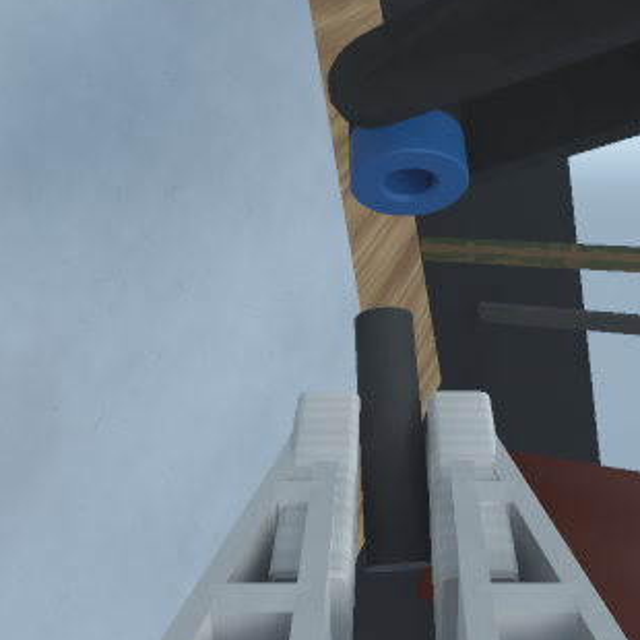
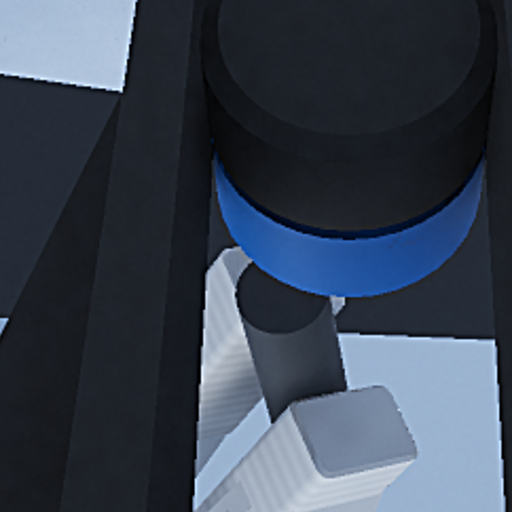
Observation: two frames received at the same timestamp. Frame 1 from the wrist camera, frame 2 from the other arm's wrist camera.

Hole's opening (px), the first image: (409,185)
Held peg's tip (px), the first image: (383,318)
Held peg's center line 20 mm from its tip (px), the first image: (392,449)
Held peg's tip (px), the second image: (281,291)
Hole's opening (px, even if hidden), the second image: (349,181)
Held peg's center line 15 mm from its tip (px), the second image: (296,352)
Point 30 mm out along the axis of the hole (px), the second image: (349,329)
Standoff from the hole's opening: 28.7 mm
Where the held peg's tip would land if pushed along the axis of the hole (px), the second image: (271,146)
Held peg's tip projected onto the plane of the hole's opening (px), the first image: (377,172)
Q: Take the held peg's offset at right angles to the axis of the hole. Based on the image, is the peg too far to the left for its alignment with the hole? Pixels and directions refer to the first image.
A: Yes
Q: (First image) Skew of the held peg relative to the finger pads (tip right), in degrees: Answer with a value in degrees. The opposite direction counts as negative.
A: -4.2
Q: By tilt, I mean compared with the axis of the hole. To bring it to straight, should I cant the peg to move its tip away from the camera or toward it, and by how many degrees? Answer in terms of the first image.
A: Tip away from the camera, 4.2°
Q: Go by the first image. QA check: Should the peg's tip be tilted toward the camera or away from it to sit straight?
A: The tip should be tilted 4.2° away from the camera.
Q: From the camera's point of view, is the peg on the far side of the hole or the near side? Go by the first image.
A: The near side
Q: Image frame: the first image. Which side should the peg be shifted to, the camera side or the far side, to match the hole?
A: The far side, 5.1 mm.
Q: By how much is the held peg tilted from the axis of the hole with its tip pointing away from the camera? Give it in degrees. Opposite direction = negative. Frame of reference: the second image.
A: -0.2
